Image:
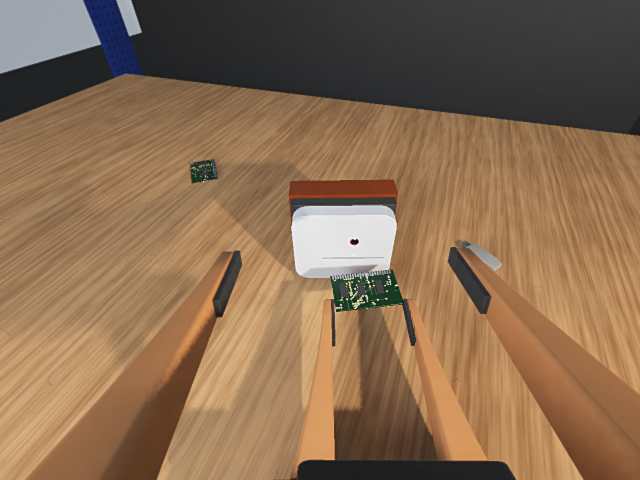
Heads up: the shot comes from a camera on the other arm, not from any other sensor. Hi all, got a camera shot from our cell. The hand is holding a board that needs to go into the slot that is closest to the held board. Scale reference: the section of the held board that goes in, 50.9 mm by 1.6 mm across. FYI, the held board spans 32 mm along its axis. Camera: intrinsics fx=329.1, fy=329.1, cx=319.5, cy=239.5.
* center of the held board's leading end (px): [361, 273]
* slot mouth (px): [353, 258]
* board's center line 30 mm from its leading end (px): [369, 305]
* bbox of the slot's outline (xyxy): [322, 257, 384, 259]
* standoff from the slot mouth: 0.0162 m
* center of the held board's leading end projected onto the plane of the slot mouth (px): [359, 258]
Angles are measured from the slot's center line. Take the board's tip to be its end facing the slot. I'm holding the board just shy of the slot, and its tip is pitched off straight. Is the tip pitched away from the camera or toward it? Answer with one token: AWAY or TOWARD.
TOWARD
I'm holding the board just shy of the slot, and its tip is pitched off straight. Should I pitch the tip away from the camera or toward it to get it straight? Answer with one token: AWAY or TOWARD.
AWAY
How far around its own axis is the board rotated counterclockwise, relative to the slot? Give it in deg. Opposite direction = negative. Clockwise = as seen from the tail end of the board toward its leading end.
0
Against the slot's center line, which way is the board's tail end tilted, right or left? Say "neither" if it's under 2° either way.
right
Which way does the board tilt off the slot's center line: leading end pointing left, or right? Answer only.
left
